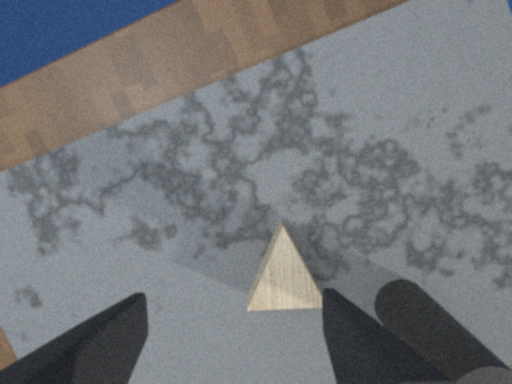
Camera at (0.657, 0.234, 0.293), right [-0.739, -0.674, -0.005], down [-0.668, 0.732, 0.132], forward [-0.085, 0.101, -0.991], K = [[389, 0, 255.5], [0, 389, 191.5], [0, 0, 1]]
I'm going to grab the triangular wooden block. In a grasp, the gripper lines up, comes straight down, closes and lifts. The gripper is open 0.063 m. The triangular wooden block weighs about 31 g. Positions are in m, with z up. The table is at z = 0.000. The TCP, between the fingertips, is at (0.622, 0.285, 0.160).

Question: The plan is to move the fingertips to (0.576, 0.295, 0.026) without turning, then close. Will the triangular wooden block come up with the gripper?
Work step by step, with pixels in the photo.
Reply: Open fingertips: (240, 282) and (329, 280)
Their height above the table: 0.026 m
Way in: clear.
The fingers overlap it by 0.004 m from their tips.
Width at the pads: 0.046 m
Once gripped, the pads press on it about 25° from head-on.
Weight: about 31 g
Center of mass: (284, 274), 0.001 m horizontally from the middle of where it's gripped
The pads can hold that.
Answer: Yes

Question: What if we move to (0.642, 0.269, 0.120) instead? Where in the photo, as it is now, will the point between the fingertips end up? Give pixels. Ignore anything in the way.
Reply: (230, 219)

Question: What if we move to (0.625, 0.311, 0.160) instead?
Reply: (181, 356)
